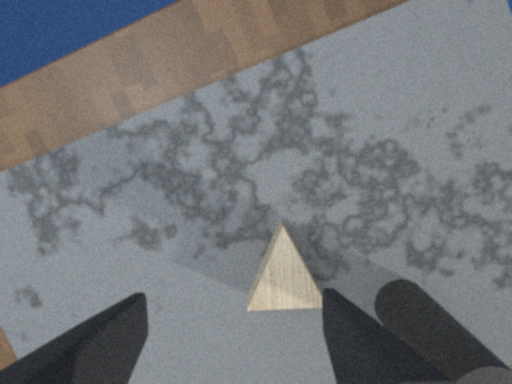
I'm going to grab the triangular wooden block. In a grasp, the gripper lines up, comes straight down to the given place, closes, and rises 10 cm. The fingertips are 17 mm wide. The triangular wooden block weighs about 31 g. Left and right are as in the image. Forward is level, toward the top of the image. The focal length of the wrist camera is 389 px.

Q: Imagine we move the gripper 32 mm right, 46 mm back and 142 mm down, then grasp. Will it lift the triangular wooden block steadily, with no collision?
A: Yes.

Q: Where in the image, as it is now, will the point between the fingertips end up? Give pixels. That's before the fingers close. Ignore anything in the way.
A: [290, 287]

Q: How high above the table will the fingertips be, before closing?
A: 18 mm

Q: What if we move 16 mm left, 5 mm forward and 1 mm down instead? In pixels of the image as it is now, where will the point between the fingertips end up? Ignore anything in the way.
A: [191, 297]

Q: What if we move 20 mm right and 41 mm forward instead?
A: [290, 198]

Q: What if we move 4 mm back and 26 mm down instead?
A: [238, 293]

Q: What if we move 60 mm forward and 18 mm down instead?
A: [236, 143]

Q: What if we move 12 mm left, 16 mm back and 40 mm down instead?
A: [215, 307]

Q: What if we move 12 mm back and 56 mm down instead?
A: [241, 287]

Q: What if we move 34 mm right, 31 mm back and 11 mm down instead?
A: [320, 373]
